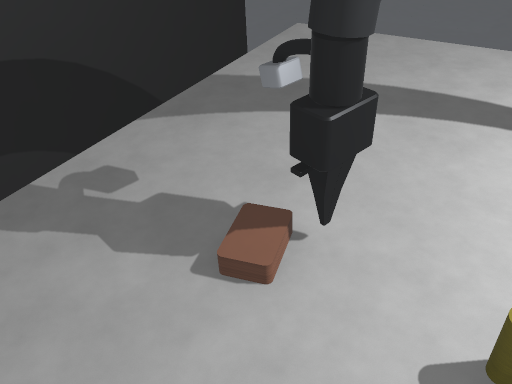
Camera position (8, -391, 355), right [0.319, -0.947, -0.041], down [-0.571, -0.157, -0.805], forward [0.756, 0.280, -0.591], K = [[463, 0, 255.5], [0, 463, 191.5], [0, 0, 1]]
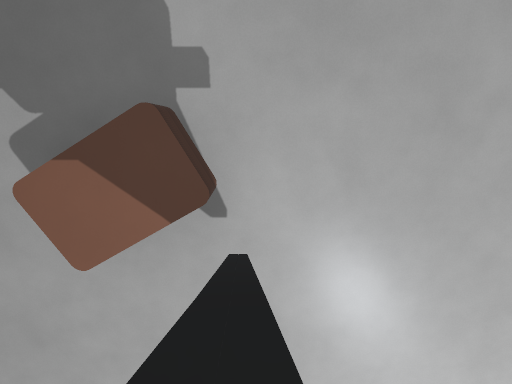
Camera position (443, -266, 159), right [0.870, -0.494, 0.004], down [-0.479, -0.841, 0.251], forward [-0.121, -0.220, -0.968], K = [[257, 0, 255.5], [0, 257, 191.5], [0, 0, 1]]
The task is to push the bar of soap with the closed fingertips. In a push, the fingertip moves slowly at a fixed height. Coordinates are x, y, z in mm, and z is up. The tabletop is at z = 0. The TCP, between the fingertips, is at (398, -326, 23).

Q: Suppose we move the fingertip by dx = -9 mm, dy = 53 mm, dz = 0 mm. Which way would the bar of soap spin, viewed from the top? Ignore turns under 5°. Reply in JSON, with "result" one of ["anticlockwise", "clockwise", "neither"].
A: {"result": "anticlockwise"}
